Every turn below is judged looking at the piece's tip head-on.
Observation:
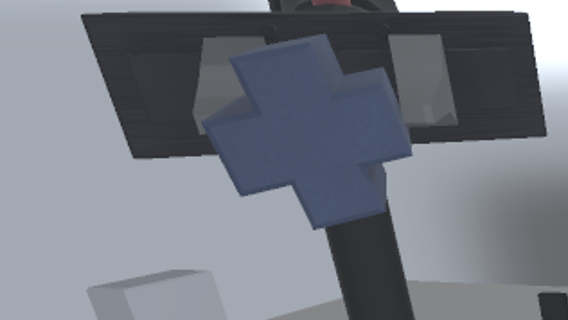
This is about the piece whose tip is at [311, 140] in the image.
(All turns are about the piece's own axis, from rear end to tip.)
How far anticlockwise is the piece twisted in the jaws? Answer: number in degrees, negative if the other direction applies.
10

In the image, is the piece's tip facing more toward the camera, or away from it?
Toward
